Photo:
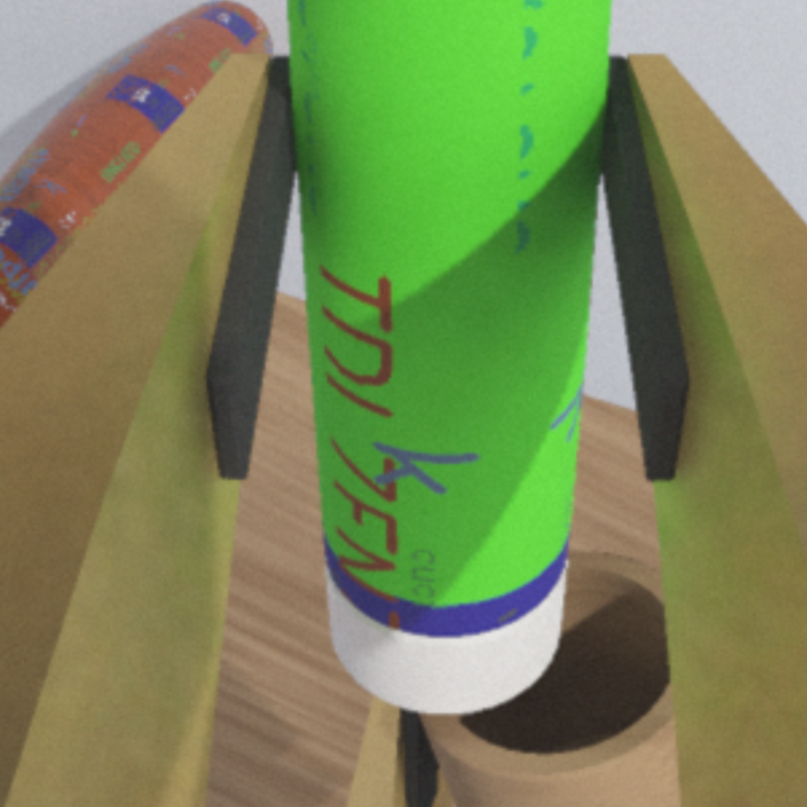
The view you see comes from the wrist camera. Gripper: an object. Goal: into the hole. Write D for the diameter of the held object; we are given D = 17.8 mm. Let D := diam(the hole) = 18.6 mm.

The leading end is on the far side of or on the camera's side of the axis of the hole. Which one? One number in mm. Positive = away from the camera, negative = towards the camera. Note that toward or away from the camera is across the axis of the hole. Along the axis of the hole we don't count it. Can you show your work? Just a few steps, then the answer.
Leading end at (445, 628), hole at (557, 656)
Gap along the axis ≈ 1.9 mm
Pushed straight in, it lands at (450, 642)
Its miss has a component of 43.6 px away from the camera
Scale that way ≈ 9.58 px/mm
Offset = 43.6 / 9.58 = 4.6 mm
Final answer: +4.6
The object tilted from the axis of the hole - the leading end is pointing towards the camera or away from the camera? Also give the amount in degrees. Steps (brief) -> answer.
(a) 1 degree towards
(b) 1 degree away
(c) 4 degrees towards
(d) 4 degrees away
If it were straight, the object would be seen about 41° from end-on
It's seen about 37° from end-on
Its tail end leans 41 - 37 = 4° towards the camera, so its leading end points away from the camera
Final answer: d
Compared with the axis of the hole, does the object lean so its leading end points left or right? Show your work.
Leading end at (445, 628)
50 mm back along its center line: (448, 86)
If it were straight, that would be at (267, 84)
The difference has a component of 173.1 px right
At about 17.34 px/mm, that's 173.1 / 17.34 = 10.0 mm
Its tail end leans asin(10.0 / 50) = 12° that way, so its leading end points left
Final answer: left
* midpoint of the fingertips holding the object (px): (448, 101)
